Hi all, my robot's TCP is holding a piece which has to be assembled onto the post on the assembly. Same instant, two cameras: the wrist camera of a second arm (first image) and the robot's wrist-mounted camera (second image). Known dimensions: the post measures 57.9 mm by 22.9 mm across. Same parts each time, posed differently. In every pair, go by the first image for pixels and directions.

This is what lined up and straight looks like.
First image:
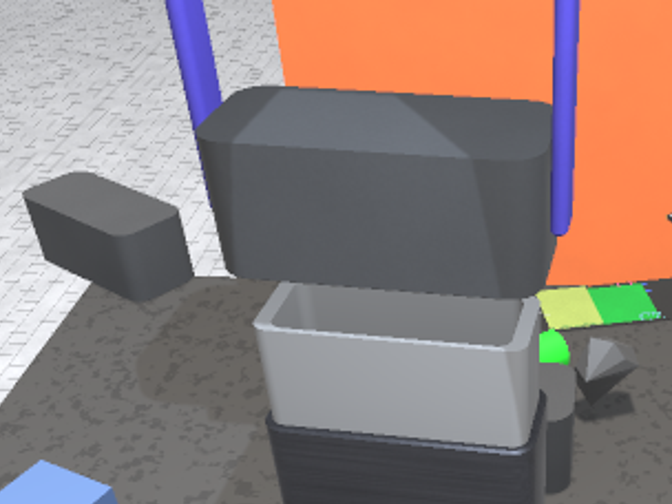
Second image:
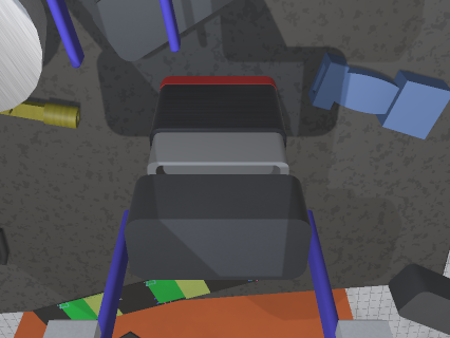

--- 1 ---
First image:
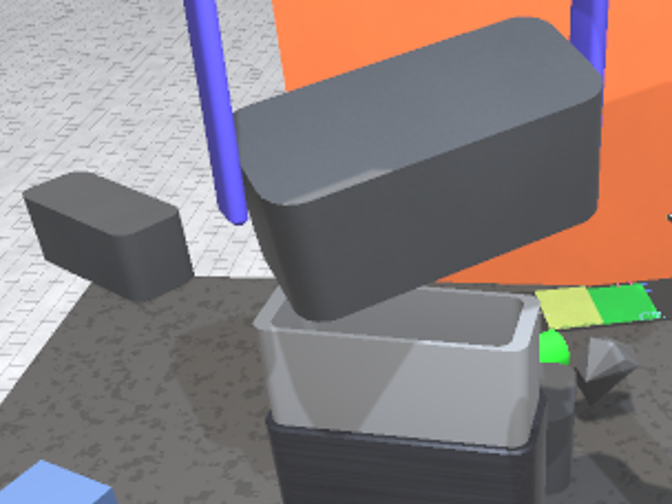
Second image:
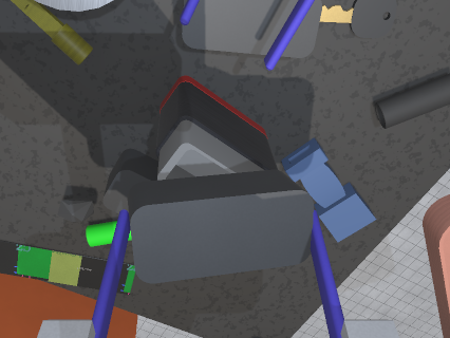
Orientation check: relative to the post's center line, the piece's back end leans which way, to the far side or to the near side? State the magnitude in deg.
Near side, 15°

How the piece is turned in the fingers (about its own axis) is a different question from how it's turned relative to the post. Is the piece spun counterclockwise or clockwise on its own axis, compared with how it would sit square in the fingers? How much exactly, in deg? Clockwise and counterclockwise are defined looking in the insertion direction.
Counterclockwise, 2°

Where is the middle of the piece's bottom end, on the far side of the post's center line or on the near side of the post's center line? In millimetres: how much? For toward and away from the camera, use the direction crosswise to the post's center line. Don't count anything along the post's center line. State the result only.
Near side, 2.2 mm

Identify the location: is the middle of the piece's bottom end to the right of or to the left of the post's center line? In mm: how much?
Right, 8.0 mm
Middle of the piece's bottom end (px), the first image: [431, 225]
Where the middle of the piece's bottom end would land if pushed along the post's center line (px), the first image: [437, 315]
